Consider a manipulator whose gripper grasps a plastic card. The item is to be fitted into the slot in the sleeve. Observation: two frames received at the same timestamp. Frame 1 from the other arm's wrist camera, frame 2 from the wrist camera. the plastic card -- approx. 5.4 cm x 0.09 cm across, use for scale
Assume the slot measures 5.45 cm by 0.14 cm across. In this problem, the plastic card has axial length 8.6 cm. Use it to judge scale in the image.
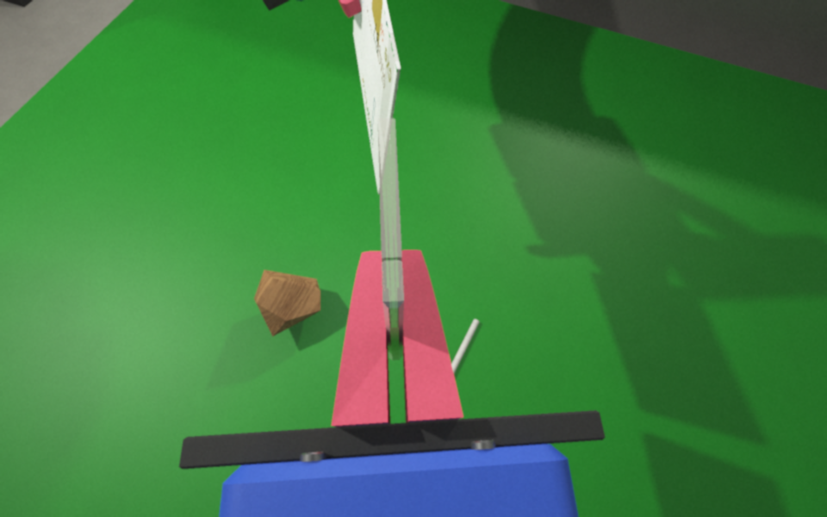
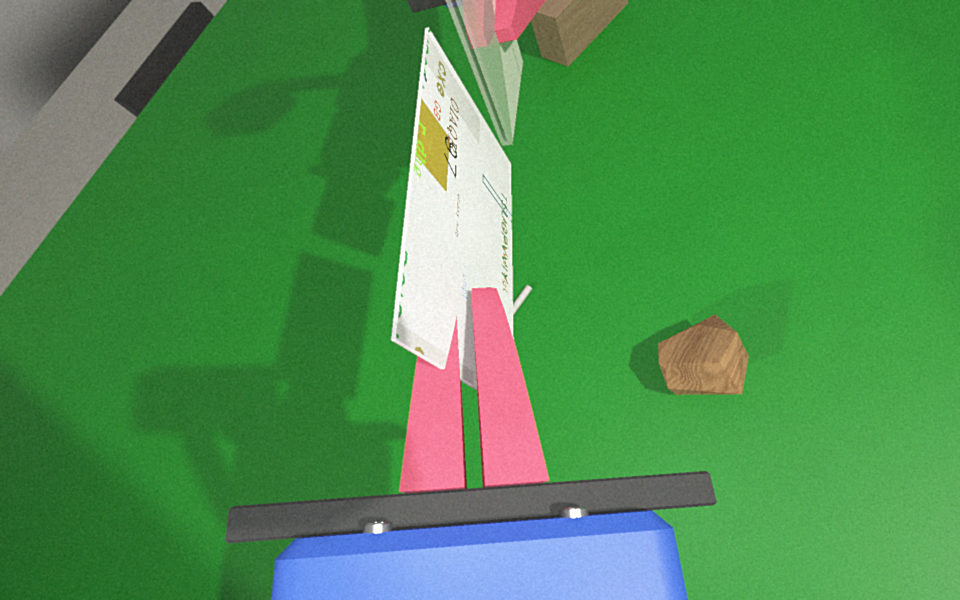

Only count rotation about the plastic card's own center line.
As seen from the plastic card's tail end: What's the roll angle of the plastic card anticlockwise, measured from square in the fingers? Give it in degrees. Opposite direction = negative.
26
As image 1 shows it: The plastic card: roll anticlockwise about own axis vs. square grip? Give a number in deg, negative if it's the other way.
-26
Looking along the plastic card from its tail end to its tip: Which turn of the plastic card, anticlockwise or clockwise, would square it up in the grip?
clockwise
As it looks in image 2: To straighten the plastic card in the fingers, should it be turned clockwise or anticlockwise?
clockwise
